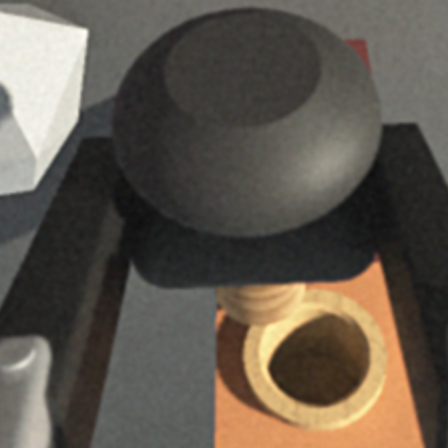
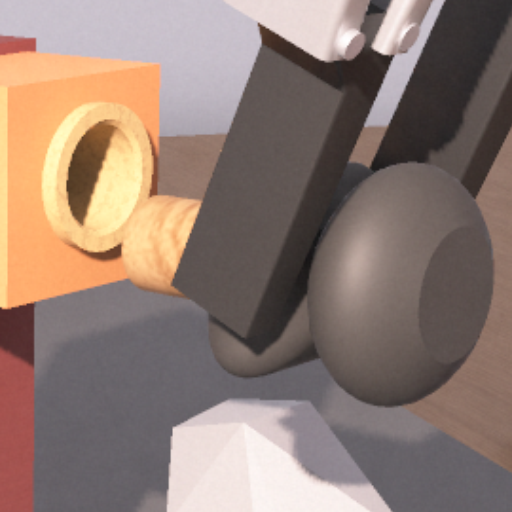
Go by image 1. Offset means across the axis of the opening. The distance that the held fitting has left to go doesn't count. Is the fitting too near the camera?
No
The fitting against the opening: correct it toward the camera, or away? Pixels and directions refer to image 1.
toward the camera
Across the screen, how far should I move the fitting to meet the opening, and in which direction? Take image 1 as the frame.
10.7 mm to the right
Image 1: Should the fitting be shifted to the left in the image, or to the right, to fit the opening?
It should be shifted to the right.
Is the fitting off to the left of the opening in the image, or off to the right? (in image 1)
It's off to the left.
